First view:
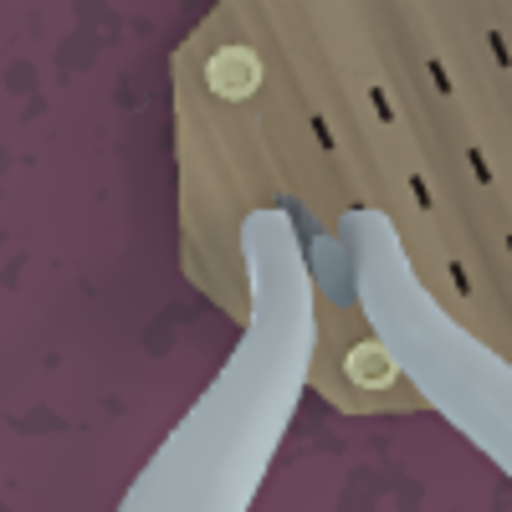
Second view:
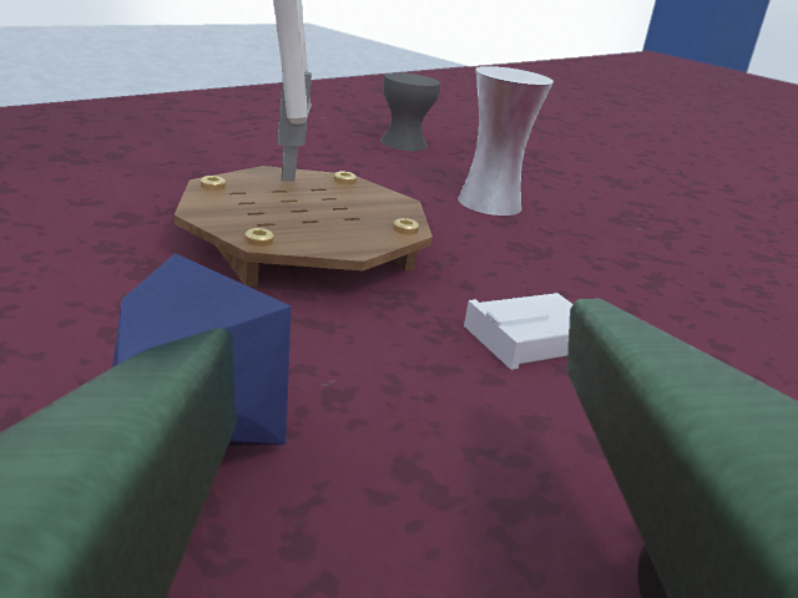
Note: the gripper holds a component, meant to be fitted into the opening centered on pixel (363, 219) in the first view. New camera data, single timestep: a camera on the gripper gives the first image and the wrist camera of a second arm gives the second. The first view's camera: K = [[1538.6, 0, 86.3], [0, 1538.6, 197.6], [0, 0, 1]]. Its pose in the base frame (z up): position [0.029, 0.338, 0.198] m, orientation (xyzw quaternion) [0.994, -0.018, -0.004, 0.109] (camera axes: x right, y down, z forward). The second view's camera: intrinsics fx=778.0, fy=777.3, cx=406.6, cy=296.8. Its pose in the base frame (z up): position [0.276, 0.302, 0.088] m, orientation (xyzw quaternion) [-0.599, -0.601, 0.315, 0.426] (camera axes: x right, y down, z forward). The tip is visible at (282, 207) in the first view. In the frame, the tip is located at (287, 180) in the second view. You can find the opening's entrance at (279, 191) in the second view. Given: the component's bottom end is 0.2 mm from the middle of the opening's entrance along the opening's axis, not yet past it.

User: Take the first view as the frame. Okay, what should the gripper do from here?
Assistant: Tilt the component's tail end 2 degrees to the left, pivoting on its tip. Shift the component 1.01 cm to the right and 0.16 cm toward the bottom of the picture. Then push it straight in.

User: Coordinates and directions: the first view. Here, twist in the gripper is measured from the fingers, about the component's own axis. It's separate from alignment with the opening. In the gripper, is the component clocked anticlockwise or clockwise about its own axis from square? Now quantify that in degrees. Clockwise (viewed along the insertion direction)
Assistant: Hard to tell from this view: somewhere between 12 degrees anticlockwise and 48 degrees anticlockwise. A closer look or another angle would help.
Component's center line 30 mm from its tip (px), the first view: (329, 265)
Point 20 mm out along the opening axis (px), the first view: (393, 261)
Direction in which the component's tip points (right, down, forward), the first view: [-0.04, -0.20, 0.98]
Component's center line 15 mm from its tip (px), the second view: (292, 132)
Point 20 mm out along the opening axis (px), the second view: (283, 123)
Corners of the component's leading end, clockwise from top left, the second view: (280, 180), (293, 179), (294, 181), (281, 181)
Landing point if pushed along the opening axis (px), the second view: (287, 181)
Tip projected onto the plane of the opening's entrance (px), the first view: (282, 207)
